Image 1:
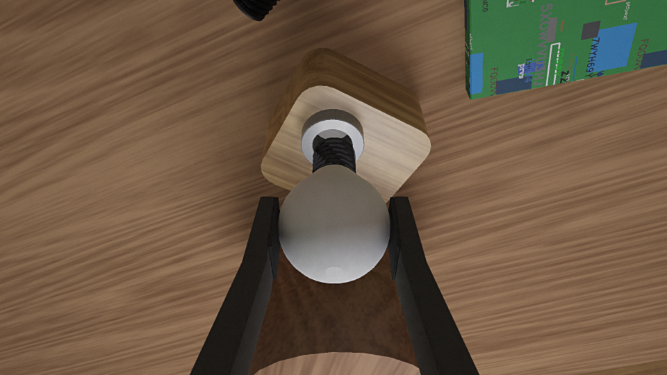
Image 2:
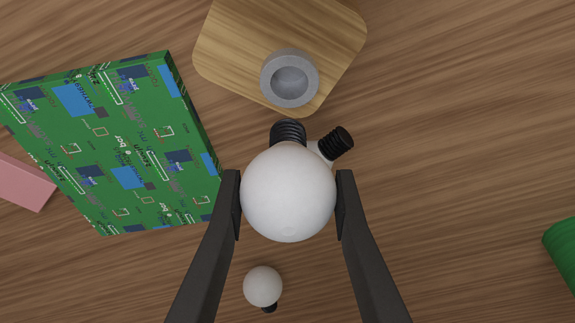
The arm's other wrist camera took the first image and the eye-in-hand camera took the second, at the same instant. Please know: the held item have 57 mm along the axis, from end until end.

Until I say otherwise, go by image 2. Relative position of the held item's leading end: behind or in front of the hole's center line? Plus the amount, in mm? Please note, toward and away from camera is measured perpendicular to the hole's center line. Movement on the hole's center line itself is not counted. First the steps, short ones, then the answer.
Image 2: leading end at [287, 132], hole at [289, 83]
Image 1: leading end at [334, 153], hole at [332, 145]
Let g be the gap along the axis, d the offset away from image 2's camera, and s the offset to the right in image 2
s ≈ -0.8 mm
In image 2 it looks 22.1 mm out along the axis: 0.51 g + 0.86 d = 22.1
In image 1 it looks 2.9 mm out along the axis: 0.6 g - 0.8 d + 0.01 s = 2.9
Solving: g = 21.8 mm, d = 12.7 mm
Answer: 12.7 mm behind
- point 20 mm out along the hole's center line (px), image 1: [332, 174]
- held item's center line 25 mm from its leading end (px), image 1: [334, 197]
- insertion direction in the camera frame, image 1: [0.00, -0.68, 0.74]
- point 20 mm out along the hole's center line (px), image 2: [289, 106]
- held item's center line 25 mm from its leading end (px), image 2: [288, 168]
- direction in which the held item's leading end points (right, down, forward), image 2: [0.00, -0.66, 0.75]
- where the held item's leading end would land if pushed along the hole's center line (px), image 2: [287, 105]
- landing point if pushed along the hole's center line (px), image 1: [334, 122]
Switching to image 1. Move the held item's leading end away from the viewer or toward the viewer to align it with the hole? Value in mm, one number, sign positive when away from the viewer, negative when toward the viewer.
12.9
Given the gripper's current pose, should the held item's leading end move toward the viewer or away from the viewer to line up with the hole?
away
